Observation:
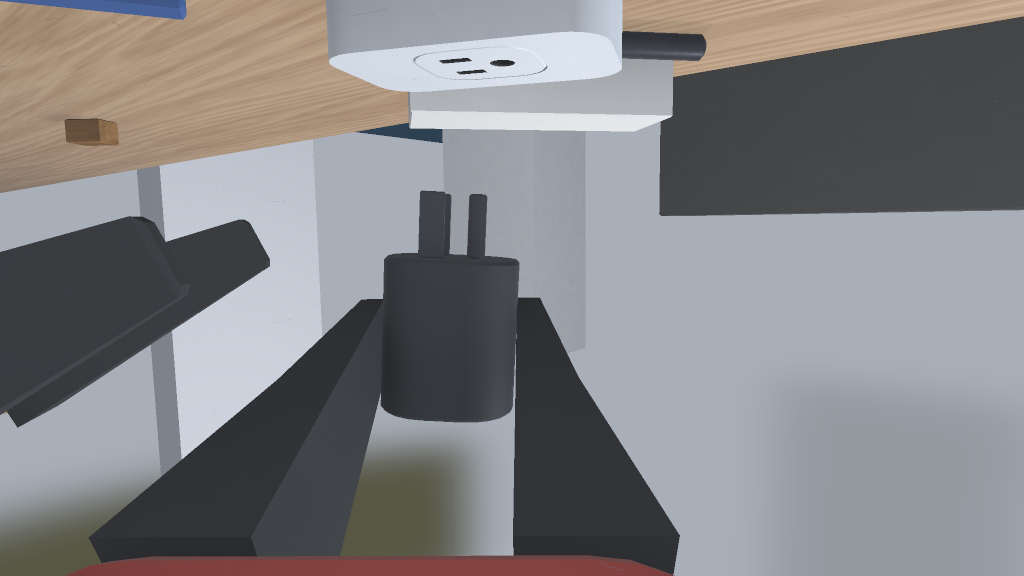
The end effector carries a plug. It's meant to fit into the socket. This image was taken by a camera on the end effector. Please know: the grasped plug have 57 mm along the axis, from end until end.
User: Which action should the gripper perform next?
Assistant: Tilt the plug's tail end 3.4° right, pivoting on its leading end. Twist it 14.9° counterclockwise, as seen from its tail end. Shift the plug 7 mm right and 8 mm to the far side. Then slide it straight in.
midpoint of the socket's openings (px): [481, 65]
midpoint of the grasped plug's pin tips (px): [456, 193]
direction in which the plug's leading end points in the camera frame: [0.05, -0.99, -0.11]
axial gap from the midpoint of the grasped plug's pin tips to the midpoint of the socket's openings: 35 mm
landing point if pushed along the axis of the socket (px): [452, 56]
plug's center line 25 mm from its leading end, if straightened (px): [458, 288]
